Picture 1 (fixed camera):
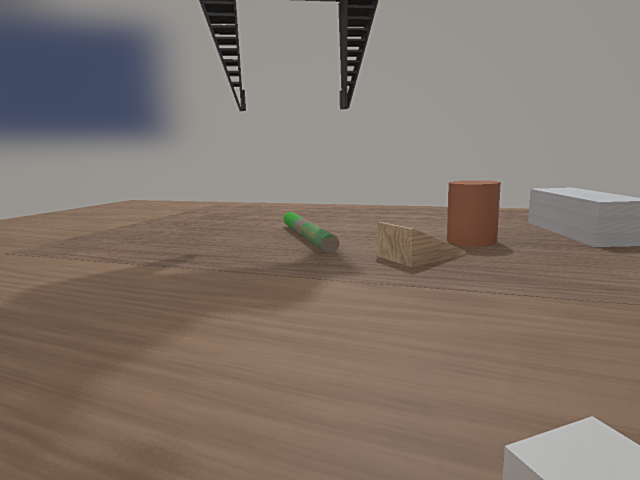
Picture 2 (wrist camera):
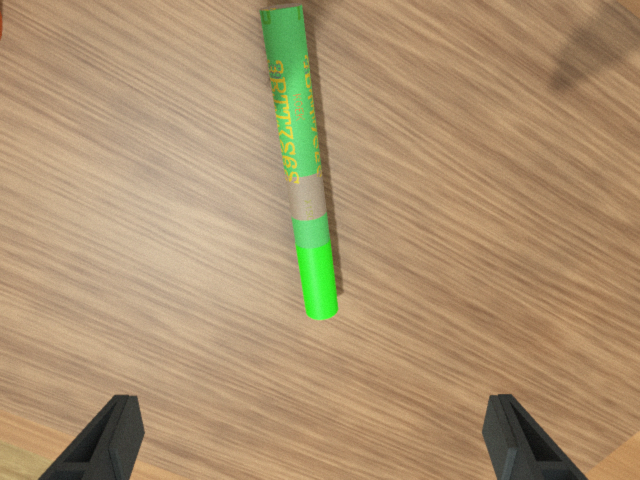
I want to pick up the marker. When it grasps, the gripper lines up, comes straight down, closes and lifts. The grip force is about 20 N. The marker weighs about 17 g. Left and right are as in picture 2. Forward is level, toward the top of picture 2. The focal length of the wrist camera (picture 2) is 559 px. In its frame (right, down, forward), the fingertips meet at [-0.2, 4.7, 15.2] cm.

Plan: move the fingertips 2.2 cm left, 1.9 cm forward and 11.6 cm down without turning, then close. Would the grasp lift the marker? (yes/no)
yes
